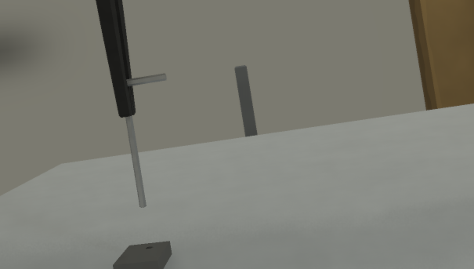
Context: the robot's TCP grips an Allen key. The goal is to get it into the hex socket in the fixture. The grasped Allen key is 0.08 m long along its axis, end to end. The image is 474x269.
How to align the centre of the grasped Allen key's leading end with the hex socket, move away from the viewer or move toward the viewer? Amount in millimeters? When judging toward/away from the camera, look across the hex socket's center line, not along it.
Hard to tell from this view: somewhere between 1.0 mm toward and 10.0 mm away. A closer look or another angle would help.
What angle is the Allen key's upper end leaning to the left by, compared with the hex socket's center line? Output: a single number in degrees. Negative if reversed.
0
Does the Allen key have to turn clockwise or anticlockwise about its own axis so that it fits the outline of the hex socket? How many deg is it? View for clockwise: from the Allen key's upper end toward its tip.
Hard to tell from this view: somewhere between 36 degrees clockwise and 29 degrees anticlockwise. A closer look or another angle would help.
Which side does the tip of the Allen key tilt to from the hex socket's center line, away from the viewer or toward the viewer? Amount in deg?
0 degrees
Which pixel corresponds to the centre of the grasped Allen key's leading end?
(143, 206)
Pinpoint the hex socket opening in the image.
(149, 247)
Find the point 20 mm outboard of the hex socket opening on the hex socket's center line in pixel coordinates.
(144, 216)
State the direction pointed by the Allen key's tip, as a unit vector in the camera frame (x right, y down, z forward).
[0.16, 0.99, 0.00]
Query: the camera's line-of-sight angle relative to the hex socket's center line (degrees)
76
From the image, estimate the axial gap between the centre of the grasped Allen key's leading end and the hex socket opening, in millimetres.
26.0
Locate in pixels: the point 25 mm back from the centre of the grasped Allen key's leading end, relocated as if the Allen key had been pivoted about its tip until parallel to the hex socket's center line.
(136, 167)
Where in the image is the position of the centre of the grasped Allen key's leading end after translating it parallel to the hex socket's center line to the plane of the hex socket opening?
(149, 247)
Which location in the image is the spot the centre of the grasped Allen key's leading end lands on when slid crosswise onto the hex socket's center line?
(142, 206)
